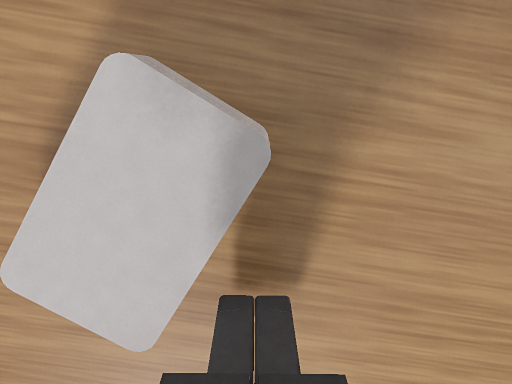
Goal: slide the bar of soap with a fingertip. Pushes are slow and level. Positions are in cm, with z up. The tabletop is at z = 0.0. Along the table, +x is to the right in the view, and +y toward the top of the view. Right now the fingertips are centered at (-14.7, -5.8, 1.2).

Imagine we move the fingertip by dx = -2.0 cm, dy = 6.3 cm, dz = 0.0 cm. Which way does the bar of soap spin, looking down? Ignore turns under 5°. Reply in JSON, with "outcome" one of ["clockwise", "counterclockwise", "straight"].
{"outcome": "counterclockwise"}
